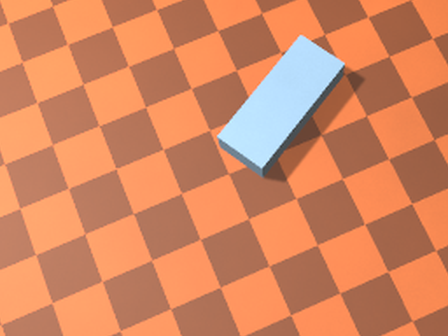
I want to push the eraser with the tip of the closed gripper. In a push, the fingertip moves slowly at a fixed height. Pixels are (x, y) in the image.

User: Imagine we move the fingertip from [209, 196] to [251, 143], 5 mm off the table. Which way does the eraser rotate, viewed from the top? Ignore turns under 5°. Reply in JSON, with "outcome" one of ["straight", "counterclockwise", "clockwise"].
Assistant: {"outcome": "straight"}
